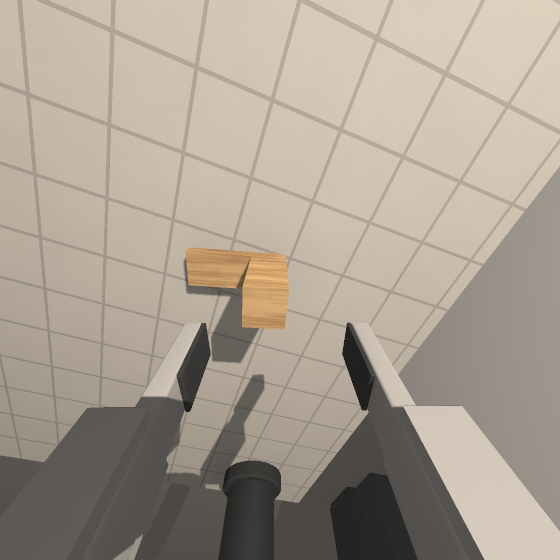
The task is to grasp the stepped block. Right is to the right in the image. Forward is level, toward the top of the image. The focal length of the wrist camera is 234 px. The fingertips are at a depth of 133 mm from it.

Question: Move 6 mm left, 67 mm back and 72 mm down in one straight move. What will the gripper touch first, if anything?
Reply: Nothing

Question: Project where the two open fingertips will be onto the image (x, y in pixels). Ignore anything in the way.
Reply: (230, 344) and (310, 344)
